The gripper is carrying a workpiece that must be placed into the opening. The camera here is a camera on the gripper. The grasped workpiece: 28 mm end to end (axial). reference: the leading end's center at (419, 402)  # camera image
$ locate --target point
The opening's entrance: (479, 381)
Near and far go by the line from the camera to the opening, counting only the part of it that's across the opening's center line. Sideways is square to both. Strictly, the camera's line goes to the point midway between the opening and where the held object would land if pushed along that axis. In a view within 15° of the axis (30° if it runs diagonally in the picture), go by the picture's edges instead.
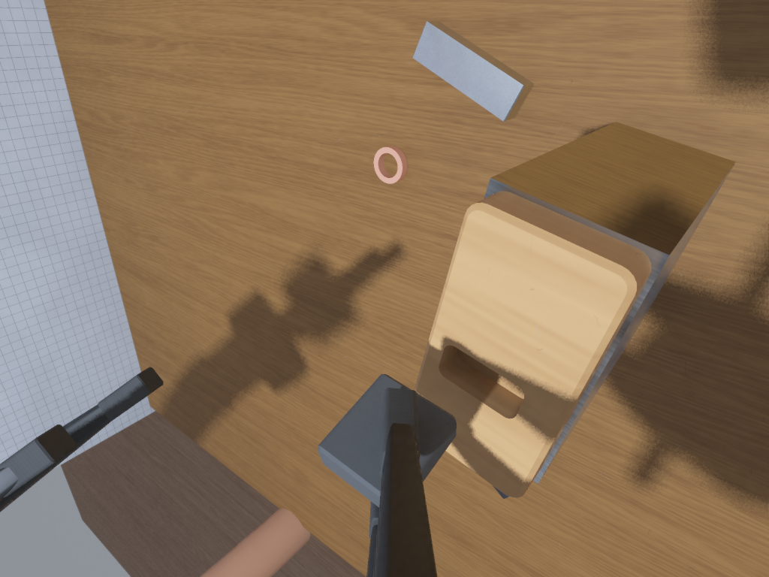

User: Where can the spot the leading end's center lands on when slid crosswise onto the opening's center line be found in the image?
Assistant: (440, 420)

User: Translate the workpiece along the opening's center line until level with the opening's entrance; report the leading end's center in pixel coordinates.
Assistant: (459, 366)

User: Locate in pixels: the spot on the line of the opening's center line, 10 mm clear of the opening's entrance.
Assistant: (462, 398)

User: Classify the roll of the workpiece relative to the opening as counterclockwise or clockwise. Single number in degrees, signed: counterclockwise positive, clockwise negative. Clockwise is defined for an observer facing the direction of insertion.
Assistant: 4

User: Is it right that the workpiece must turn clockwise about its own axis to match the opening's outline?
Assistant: Yes

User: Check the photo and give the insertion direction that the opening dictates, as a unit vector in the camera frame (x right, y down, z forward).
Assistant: [0.62, -0.36, 0.70]

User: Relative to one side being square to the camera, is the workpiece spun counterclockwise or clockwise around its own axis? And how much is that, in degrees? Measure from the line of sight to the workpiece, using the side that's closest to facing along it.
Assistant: Counterclockwise, 20 degrees

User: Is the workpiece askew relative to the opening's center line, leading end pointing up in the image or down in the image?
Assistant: Up

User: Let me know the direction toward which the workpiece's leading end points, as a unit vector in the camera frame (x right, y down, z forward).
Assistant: [0.61, -0.61, 0.49]

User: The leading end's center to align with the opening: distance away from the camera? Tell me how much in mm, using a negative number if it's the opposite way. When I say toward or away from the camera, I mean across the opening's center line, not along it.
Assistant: -1.5

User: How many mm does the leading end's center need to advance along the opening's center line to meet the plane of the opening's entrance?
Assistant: 22.1 mm

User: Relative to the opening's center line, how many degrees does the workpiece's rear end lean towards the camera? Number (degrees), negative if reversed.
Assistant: -17

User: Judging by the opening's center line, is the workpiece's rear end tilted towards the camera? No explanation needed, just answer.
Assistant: No
